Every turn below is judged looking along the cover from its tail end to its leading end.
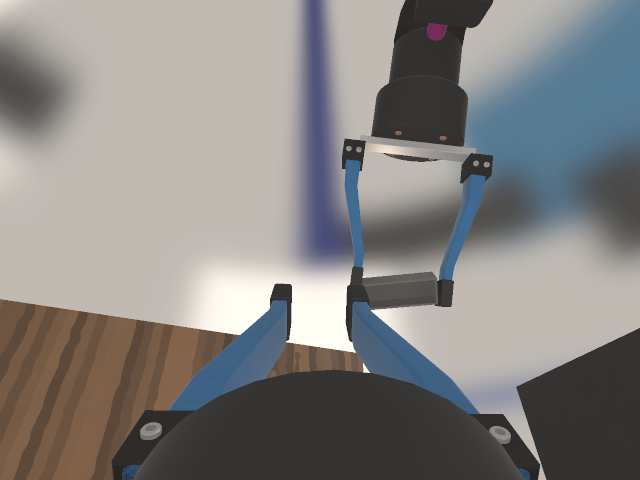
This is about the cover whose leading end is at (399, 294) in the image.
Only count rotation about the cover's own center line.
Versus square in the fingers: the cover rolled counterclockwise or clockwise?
Clockwise

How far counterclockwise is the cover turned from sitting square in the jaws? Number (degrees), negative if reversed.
-14
